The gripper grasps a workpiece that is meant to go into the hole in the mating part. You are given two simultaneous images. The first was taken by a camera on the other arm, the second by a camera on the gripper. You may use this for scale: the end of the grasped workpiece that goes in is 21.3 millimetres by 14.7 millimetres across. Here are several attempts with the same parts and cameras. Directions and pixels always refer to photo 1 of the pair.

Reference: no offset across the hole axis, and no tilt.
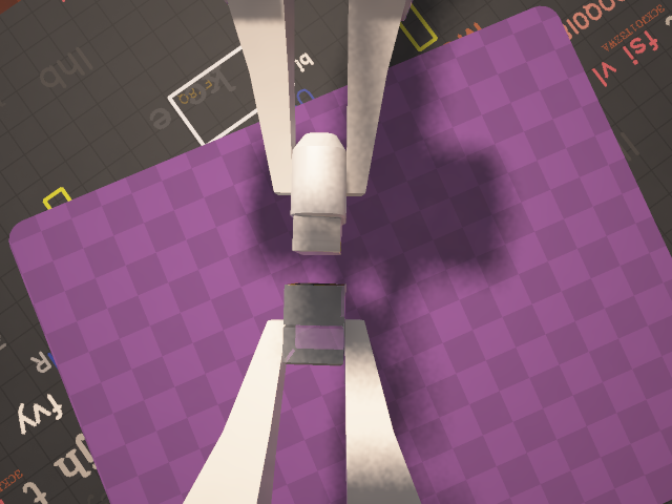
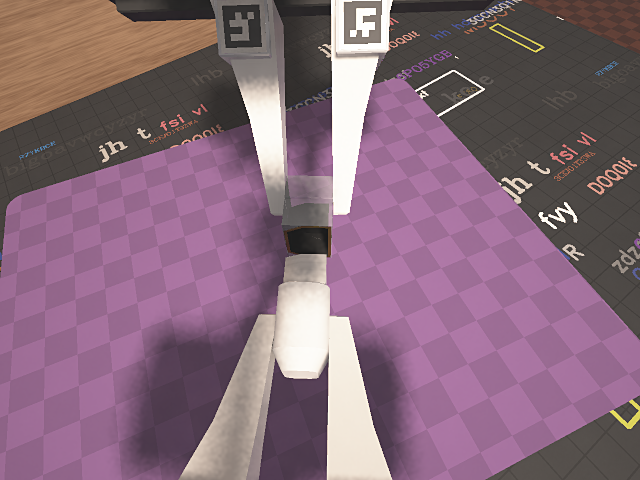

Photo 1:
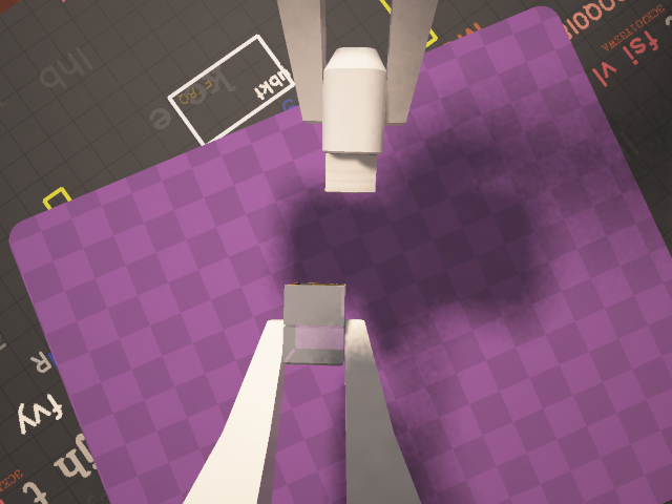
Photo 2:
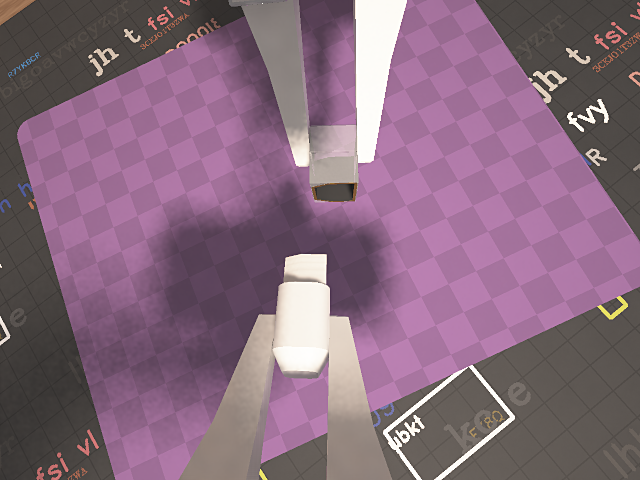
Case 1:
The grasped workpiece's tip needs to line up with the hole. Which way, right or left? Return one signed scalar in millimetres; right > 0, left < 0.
-10.4

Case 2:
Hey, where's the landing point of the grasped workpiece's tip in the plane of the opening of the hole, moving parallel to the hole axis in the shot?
[349, 285]
